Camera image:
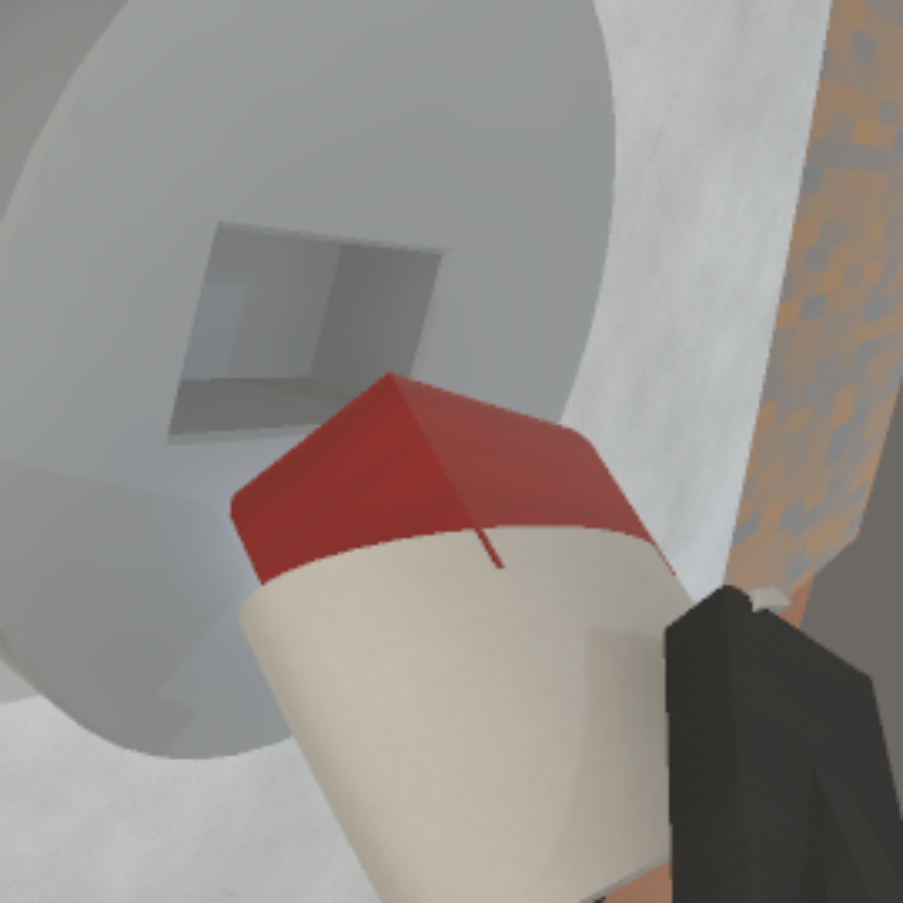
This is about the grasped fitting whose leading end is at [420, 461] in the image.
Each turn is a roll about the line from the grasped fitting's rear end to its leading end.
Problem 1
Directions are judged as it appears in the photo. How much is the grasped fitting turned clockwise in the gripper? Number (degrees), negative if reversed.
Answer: 11
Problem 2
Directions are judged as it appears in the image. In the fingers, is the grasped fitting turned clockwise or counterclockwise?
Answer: Clockwise
